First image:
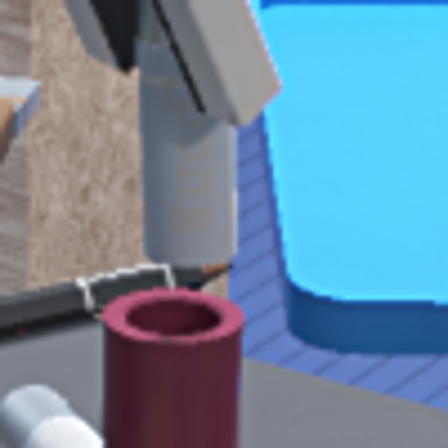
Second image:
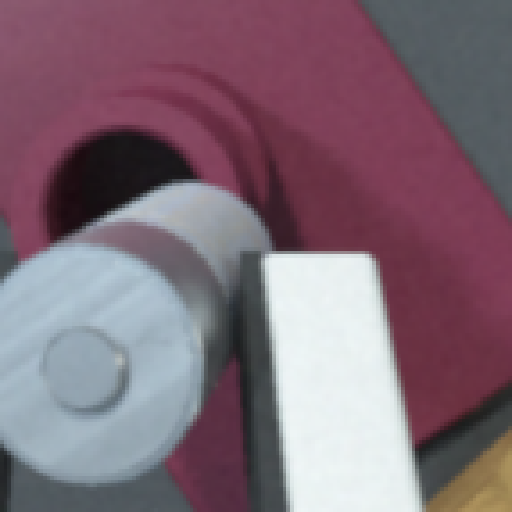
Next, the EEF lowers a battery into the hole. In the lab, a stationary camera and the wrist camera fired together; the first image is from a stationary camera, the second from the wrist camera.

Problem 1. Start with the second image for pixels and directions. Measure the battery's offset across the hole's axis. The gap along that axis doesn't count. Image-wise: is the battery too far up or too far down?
Too far down

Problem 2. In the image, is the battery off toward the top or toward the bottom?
Bottom

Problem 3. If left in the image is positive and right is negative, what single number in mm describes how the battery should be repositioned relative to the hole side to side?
+7 mm

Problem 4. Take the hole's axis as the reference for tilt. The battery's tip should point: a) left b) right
a
